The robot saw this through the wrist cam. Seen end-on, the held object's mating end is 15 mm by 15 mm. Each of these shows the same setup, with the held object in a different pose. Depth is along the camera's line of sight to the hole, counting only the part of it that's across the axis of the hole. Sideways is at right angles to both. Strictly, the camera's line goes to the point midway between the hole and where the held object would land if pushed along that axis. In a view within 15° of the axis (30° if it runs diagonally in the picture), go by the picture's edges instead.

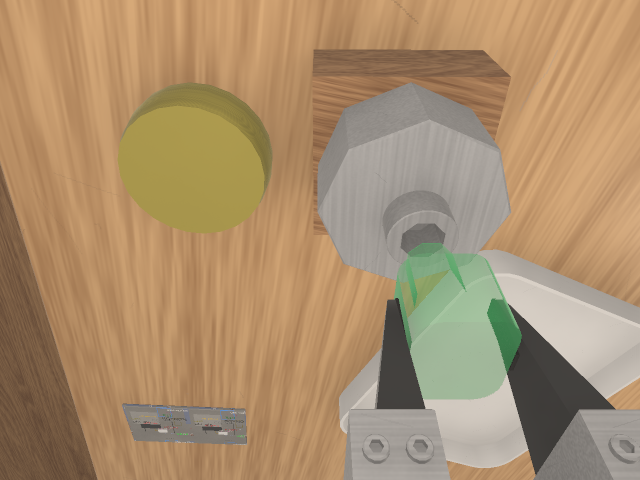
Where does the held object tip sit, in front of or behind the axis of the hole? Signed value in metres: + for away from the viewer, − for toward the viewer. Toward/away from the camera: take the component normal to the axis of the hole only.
0.0000
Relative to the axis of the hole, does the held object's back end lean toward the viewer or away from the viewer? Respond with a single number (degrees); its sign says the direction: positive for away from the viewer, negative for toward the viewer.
0
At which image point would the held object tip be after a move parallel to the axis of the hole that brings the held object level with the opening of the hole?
x=422, y=240

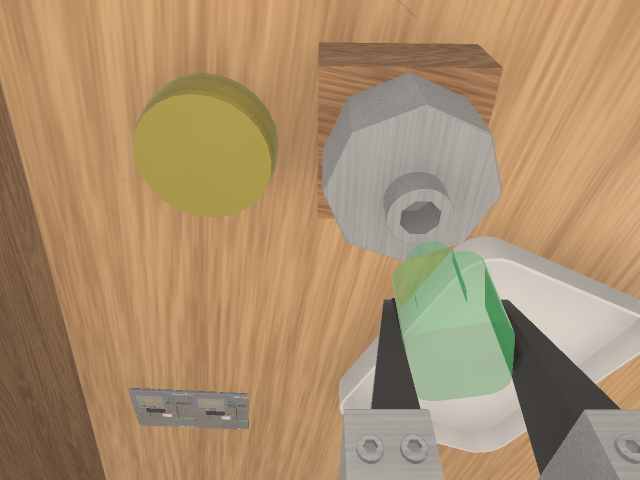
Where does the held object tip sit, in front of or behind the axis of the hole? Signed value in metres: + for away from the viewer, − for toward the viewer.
-0.0022
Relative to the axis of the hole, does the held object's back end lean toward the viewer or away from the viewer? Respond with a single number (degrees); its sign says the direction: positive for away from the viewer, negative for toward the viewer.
2
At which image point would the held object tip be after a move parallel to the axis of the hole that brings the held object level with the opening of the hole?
x=416, y=214

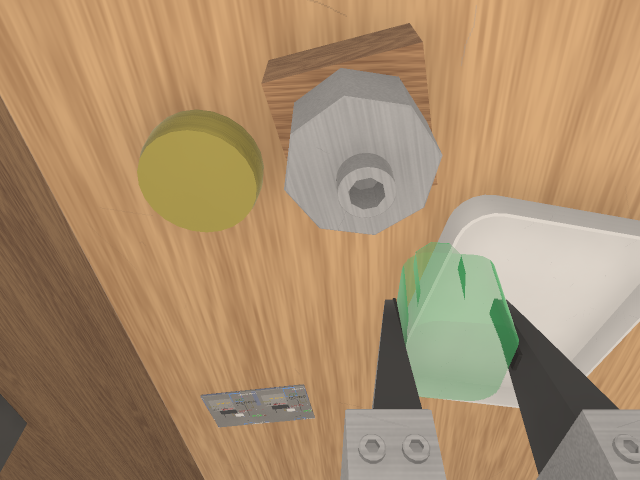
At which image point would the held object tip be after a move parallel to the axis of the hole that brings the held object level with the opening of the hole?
x=412, y=183

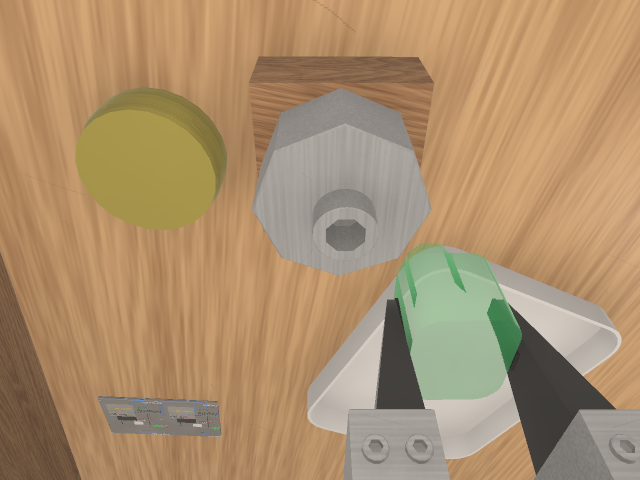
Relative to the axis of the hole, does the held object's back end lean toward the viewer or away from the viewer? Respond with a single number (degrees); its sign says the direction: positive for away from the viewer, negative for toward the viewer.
-1
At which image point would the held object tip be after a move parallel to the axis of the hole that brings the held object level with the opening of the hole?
x=416, y=223

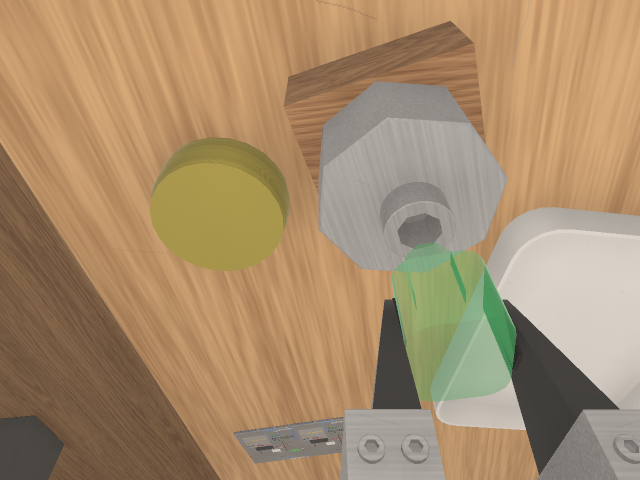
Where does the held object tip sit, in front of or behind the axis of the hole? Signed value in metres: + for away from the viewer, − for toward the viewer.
0.0020
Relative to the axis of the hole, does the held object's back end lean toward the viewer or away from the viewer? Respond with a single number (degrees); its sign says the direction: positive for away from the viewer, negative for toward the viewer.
0
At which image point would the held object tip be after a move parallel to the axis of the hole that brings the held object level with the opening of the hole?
x=420, y=236
